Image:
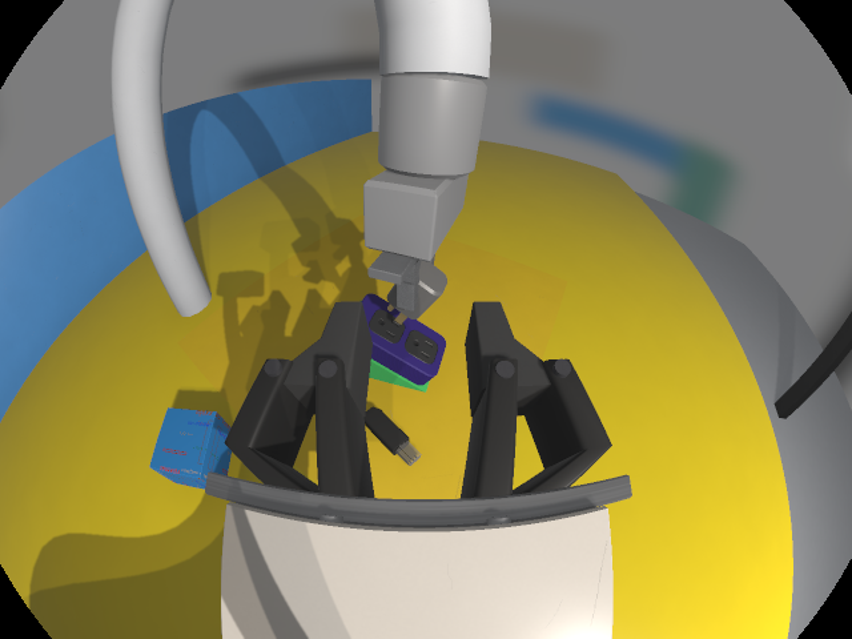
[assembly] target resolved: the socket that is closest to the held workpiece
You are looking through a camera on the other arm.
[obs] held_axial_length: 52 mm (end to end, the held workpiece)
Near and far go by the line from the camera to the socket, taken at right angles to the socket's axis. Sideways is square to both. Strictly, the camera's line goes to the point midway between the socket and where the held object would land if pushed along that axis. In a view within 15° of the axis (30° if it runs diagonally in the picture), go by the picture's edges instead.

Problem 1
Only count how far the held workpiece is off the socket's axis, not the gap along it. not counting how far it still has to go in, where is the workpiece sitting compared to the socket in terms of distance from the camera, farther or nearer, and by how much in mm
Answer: farther, 4.4 mm

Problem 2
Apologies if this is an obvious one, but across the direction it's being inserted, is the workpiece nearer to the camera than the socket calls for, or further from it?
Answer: further

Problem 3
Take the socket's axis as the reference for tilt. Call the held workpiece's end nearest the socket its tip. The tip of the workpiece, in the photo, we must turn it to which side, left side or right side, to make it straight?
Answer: right

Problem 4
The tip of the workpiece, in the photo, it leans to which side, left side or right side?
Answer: left

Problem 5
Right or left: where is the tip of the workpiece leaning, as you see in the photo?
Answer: left
